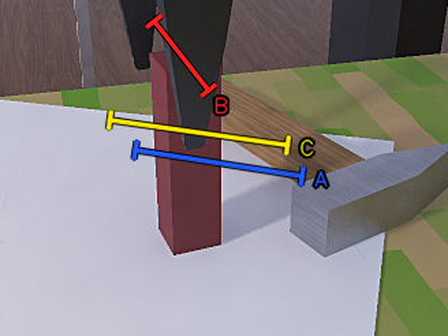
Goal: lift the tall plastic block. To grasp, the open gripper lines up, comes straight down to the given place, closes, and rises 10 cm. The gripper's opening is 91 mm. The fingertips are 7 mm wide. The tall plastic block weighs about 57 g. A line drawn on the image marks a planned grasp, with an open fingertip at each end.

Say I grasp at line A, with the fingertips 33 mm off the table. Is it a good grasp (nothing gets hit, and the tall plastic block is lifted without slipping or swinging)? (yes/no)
no
